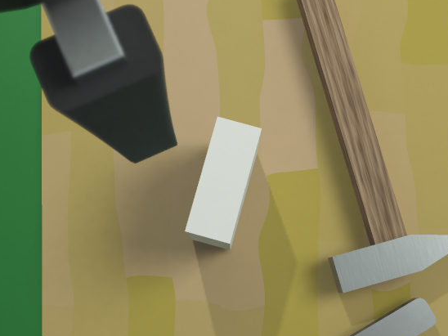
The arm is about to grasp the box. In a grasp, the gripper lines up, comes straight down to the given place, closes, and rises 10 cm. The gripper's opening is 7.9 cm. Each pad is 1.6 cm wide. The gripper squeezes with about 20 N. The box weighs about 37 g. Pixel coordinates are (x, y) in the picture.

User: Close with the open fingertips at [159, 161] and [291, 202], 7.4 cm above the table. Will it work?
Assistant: Yes.
